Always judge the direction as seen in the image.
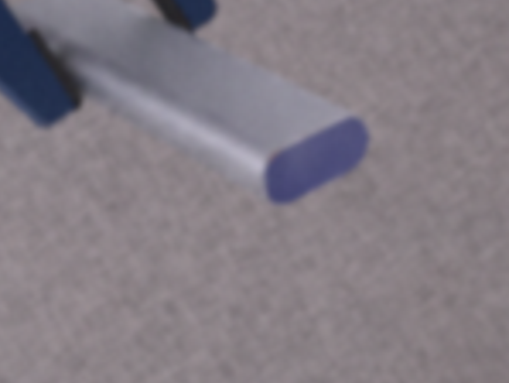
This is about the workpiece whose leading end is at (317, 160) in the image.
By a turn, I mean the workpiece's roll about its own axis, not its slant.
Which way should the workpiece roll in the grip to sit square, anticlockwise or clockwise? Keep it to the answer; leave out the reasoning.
anticlockwise
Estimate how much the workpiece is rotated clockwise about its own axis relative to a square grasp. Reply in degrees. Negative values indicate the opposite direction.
12
